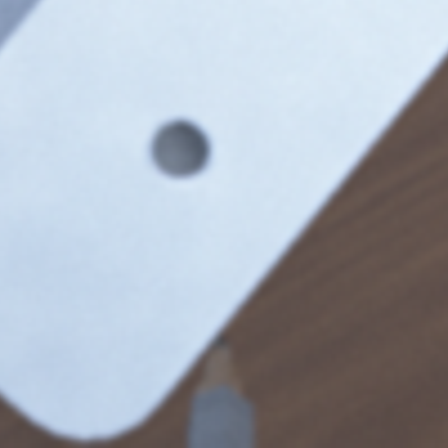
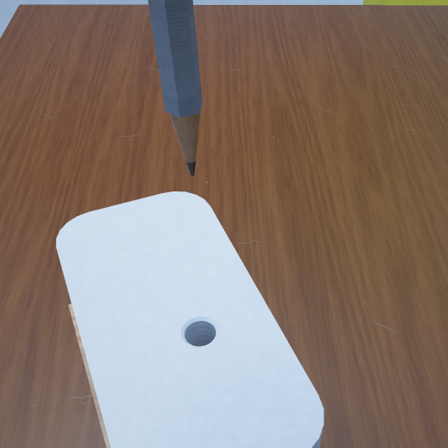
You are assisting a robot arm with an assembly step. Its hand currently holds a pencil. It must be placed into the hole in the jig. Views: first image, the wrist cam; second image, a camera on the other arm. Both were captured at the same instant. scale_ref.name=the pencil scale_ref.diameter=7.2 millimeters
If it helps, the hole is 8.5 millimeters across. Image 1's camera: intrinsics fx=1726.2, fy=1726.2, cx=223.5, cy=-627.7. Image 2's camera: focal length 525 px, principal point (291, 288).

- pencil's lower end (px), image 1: (220, 337)
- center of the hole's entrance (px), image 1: (180, 152)
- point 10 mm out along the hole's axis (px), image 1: (178, 186)
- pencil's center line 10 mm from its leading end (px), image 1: (220, 388)
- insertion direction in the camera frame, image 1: [0.00, 0.00, 1.00]
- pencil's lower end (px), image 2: (192, 175)
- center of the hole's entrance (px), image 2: (199, 331)
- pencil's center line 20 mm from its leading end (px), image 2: (181, 83)
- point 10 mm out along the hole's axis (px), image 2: (196, 308)
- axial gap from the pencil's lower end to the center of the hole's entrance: 47 mm
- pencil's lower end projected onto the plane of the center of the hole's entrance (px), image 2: (210, 315)
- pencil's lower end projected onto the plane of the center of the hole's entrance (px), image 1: (220, 150)

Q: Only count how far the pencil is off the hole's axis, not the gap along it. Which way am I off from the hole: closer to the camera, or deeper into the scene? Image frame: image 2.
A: Deeper into the scene.

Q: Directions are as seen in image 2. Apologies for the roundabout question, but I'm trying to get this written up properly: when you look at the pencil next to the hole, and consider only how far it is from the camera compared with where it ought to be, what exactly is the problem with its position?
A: It's too far from the camera

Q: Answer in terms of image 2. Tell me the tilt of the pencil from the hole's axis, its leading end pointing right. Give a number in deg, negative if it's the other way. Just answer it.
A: 0.0

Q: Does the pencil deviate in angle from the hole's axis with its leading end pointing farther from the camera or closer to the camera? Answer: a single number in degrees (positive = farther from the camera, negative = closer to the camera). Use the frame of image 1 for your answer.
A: 0.2

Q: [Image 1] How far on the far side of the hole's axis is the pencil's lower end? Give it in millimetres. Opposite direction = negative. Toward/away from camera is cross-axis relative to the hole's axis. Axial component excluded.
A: 0
